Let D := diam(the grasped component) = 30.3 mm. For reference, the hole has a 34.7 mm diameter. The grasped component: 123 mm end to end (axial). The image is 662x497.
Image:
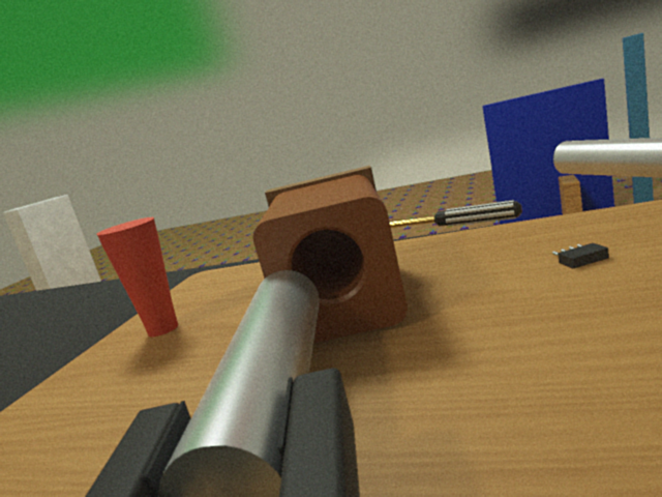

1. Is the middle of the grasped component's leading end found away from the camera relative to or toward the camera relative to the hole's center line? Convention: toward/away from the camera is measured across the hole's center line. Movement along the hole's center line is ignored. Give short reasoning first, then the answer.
Tip at (287, 300), hole at (327, 266)
Gap along the axis ≈ 0.8 mm
Pushed straight in, it lands at (287, 299)
Its miss has a component of 38.0 px away from the camera
Scale that way ≈ 1.99 px/mm
Offset = 38.0 / 1.99 = 19.1 mm
Final answer: Away
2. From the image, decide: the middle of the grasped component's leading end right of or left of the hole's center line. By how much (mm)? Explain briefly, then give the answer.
Tip at (287, 300), hole at (327, 266)
Gap along the axis ≈ 0.8 mm
Pushed straight in, it lands at (287, 299)
Its miss has a component of 35.8 px left
Scale that way ≈ 2.11 px/mm
Offset = 35.8 / 2.11 = 17.0 mm
Final answer: Left, 17.0 mm
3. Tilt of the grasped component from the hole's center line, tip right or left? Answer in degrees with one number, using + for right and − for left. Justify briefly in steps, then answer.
Tip at (287, 300)
50 mm back along its center line: (271, 350)
If it were straight, that would be at (276, 349)
The difference has a component of 5.3 px left
At about 2.66 px/mm, that's 5.3 / 2.66 = 2.0 mm
Its rear end leans asin(2.0 / 50) = 2° that way, so its tip points right
Final answer: 2
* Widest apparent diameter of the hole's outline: 74 px
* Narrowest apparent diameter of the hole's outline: 70 px
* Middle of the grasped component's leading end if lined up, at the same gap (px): (327, 266)
